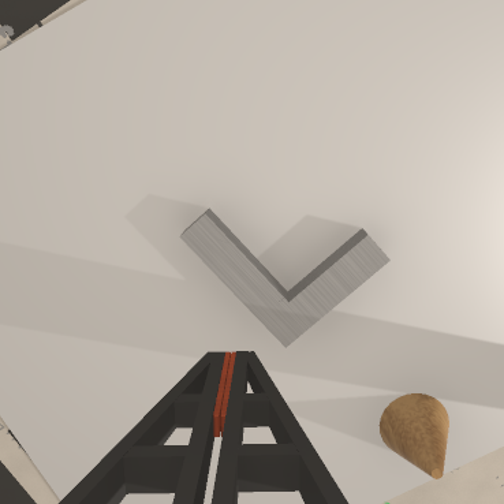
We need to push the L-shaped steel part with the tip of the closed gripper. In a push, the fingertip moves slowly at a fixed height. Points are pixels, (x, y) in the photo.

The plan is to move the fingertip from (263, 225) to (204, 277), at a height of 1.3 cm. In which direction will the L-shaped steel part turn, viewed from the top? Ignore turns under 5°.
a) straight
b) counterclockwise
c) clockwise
b
